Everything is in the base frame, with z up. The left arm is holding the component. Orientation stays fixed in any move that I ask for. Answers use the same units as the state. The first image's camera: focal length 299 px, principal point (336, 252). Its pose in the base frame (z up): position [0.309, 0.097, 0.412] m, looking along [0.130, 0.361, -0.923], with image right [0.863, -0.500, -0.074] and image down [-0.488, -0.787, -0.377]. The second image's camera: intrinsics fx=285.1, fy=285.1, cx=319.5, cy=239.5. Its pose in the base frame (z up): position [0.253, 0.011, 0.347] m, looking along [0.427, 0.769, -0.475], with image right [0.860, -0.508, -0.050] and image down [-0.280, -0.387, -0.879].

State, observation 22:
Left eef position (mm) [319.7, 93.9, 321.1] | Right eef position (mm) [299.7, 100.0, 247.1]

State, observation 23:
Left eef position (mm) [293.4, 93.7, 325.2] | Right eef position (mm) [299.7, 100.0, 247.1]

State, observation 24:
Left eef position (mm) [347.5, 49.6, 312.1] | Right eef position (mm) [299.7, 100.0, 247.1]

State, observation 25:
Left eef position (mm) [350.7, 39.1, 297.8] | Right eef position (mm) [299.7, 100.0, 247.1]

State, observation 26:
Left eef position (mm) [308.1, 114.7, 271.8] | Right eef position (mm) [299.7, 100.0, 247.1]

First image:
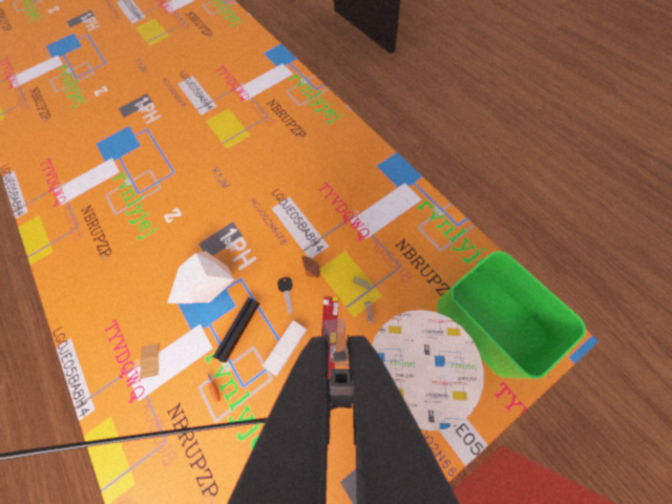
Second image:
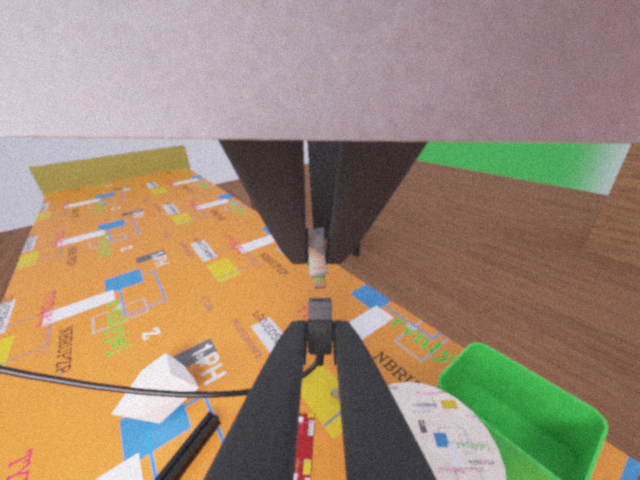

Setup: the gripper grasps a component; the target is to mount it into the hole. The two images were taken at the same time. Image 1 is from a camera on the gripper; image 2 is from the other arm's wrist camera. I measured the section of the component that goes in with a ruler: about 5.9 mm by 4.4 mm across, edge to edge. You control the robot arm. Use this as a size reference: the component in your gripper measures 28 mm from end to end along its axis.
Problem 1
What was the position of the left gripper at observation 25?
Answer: [350.7, 39.1, 297.8]
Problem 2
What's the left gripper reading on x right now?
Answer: 308.1 mm
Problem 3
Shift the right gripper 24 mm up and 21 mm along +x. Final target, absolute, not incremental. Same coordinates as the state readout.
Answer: [320.7, 100.0, 271.1]
